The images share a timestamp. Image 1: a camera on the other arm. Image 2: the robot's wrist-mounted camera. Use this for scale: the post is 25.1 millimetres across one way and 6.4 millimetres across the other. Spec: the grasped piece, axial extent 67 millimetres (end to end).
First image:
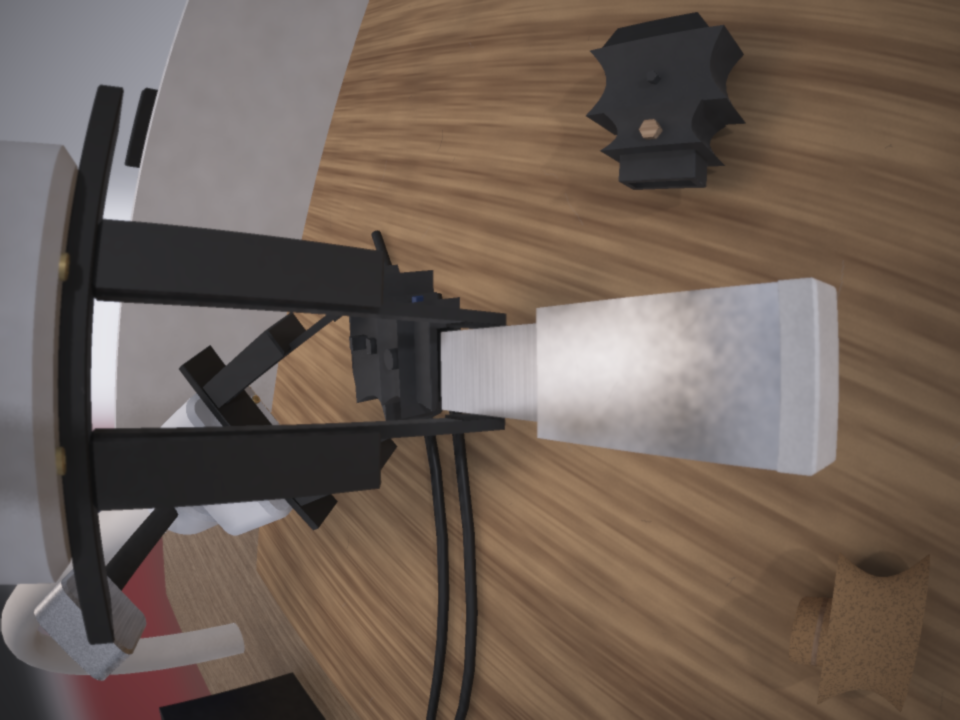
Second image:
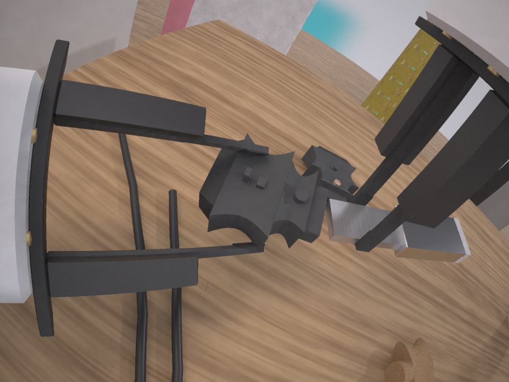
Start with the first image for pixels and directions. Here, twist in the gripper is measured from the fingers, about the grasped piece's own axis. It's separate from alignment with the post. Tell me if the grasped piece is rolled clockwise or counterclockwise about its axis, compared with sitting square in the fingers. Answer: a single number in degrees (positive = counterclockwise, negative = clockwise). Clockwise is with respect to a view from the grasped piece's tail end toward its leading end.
30
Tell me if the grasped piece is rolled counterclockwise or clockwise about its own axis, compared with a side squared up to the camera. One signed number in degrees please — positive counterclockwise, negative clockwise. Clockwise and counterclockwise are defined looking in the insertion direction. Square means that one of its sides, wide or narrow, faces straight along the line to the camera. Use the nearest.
-29
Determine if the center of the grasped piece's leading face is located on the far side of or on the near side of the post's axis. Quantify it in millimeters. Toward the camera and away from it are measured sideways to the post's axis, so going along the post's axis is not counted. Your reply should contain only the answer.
far side, 2 mm
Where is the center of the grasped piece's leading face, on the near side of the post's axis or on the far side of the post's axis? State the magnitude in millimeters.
far side, 2 mm
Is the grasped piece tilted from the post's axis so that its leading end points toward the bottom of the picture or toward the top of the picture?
down
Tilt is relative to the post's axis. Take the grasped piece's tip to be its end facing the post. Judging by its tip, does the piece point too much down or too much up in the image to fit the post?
down
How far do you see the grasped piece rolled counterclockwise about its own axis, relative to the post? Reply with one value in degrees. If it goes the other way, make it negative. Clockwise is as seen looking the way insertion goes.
-9
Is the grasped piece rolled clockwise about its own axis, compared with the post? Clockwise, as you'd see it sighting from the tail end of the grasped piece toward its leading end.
yes
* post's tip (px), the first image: (449,370)
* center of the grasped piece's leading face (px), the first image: (446,364)
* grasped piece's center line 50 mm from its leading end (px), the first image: (383,337)
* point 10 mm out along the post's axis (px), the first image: (434,370)
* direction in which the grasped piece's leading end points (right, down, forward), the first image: [0.58, 0.22, -0.78]
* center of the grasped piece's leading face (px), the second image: (320,216)
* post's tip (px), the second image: (329,219)
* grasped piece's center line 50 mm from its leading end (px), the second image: (239,185)
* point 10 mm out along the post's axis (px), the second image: (313,216)
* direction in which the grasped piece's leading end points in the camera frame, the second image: [0.93, 0.36, 0.02]
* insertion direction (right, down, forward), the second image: [0.97, 0.19, 0.16]
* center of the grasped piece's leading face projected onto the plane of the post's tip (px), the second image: (327,217)
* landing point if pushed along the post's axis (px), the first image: (453,364)
